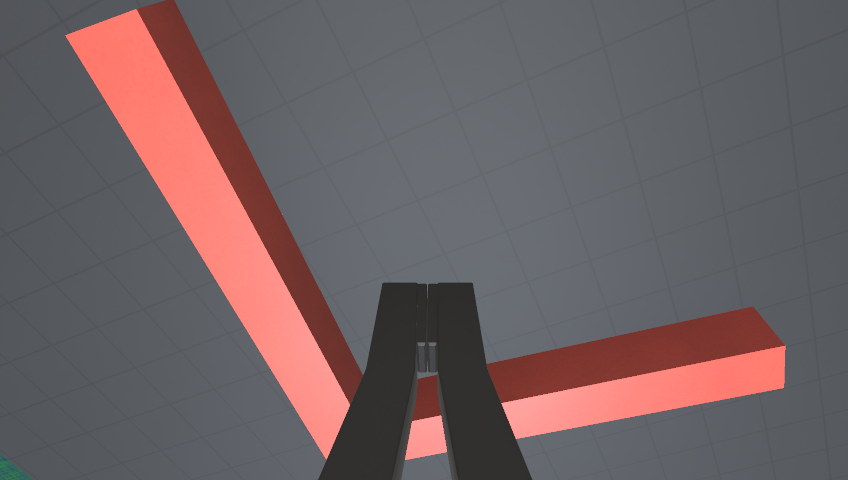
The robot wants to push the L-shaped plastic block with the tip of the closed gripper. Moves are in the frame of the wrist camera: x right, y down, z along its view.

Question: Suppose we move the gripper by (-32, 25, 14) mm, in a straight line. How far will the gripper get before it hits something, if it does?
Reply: About 18 mm

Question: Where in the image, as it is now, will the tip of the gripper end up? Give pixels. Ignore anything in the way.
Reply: (312, 382)

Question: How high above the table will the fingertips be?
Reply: 11 mm
